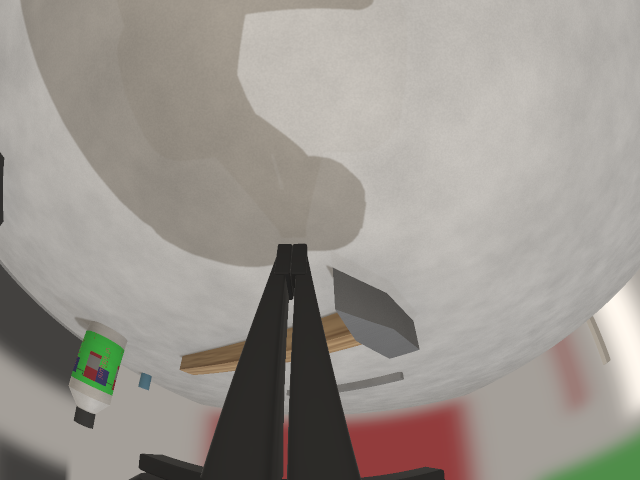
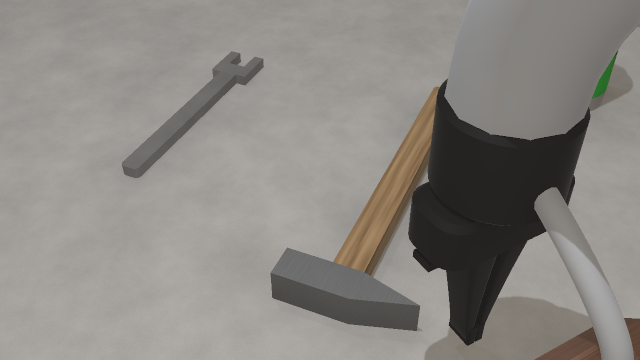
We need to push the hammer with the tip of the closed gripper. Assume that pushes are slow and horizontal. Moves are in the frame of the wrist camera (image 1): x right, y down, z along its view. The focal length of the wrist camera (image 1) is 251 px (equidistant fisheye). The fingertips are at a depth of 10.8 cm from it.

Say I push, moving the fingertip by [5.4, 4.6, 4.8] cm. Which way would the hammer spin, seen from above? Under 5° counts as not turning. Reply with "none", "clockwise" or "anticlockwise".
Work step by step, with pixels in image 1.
The push goes from [294, 258] to [384, 322].
In image 1, it goes mostly right.
The center of mass is at [356, 332].
The push's line passes above the center of mass.
Pushing right, above the center of mass, turns it clockwise.
Answer: clockwise
